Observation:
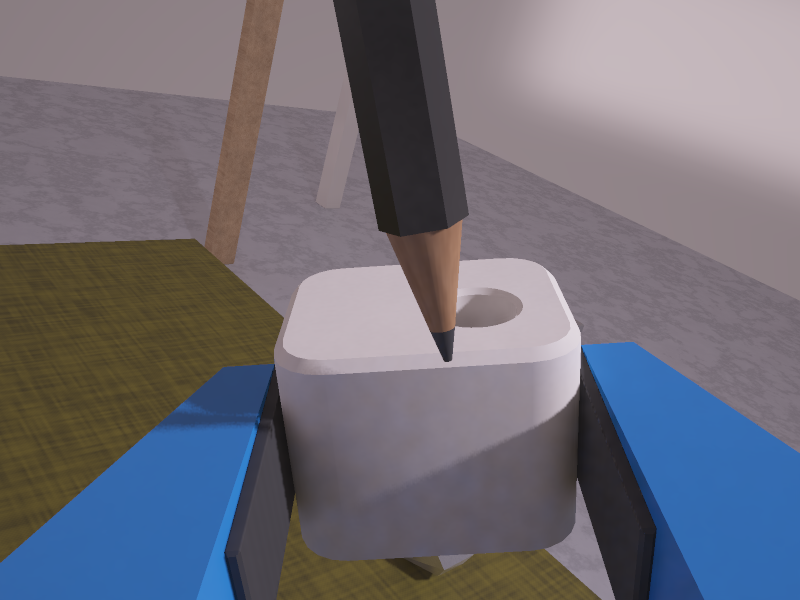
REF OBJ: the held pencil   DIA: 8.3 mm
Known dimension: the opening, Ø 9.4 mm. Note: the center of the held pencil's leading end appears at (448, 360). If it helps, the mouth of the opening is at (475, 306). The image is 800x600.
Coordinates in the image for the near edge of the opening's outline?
(476, 324)
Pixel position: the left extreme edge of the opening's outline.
(434, 308)
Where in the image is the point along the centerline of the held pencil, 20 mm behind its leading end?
(411, 154)
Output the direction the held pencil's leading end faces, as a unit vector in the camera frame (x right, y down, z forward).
[0.18, 0.93, 0.32]
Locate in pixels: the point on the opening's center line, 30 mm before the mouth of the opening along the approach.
(466, 28)
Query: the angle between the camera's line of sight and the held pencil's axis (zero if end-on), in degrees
66.0
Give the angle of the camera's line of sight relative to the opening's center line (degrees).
64.8
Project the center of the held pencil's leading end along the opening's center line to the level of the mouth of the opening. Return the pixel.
(448, 369)
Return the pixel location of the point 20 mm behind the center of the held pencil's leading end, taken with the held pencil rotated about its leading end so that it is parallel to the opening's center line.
(437, 155)
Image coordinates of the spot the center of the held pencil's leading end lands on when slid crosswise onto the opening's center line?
(475, 297)
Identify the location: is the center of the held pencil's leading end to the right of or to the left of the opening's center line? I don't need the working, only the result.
Left
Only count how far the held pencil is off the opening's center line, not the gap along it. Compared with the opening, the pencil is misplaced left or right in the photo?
Left
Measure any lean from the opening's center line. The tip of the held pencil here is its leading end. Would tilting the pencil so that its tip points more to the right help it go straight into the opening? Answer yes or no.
no
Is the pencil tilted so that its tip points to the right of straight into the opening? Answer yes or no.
yes
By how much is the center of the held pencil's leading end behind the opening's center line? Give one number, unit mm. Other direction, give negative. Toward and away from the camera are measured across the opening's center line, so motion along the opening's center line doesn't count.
-14.2
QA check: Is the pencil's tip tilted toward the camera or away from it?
The tip is tilted 4.9° toward the camera.
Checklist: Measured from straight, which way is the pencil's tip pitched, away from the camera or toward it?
The tip is pitched 4.9° toward the camera.
